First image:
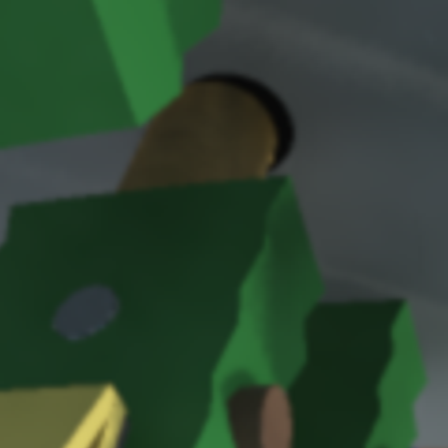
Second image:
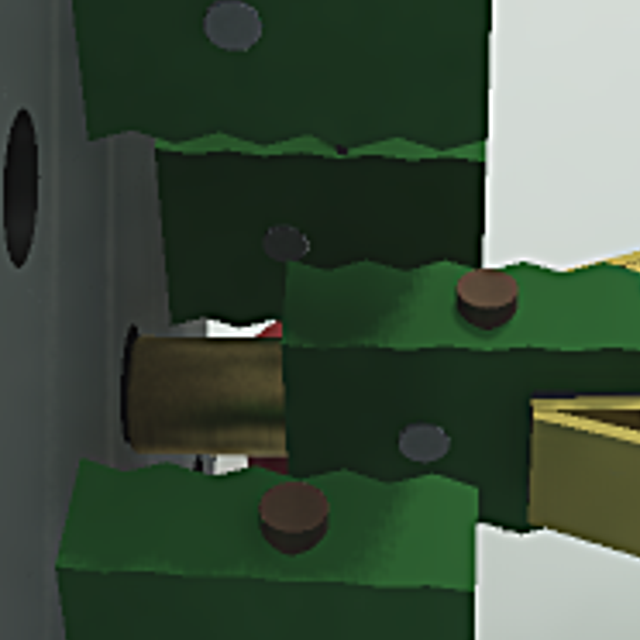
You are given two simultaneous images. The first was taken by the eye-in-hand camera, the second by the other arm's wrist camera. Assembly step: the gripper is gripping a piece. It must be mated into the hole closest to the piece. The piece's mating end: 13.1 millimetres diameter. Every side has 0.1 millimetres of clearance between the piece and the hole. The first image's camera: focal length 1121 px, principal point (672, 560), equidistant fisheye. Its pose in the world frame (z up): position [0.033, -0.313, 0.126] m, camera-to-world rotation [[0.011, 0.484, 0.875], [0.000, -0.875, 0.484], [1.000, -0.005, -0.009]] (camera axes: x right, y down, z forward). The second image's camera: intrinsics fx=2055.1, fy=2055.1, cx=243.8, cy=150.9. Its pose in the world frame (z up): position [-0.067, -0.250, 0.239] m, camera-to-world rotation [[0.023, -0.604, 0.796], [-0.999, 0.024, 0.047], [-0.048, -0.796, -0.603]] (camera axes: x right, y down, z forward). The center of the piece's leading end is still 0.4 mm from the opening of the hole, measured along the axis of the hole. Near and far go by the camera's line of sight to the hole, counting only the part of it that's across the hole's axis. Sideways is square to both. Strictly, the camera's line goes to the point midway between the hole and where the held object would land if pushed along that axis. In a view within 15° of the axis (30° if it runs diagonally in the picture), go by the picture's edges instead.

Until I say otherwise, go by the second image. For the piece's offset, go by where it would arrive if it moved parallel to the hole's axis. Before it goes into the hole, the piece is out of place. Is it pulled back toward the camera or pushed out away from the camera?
Pushed out
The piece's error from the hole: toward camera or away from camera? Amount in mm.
Away from camera, 1.1 mm.
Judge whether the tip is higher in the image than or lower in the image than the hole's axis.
lower
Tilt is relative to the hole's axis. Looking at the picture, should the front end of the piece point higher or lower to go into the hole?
higher
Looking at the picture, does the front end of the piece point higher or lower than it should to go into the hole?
lower
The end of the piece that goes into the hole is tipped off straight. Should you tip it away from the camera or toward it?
away
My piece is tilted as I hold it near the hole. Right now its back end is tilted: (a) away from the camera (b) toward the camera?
a
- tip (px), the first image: (215, 131)
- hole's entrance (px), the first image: (231, 127)
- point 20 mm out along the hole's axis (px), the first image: (171, 256)
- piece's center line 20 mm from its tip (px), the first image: (156, 267)
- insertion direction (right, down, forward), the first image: [0.00, -0.83, 0.56]
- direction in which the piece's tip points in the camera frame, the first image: [0.00, -0.85, 0.52]
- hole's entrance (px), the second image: (130, 383)
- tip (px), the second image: (135, 394)
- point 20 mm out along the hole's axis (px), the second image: (310, 391)
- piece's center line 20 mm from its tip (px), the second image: (314, 397)
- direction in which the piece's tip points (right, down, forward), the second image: [-1.00, 0.00, 0.08]
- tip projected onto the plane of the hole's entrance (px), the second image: (132, 394)
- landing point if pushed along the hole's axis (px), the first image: (216, 128)
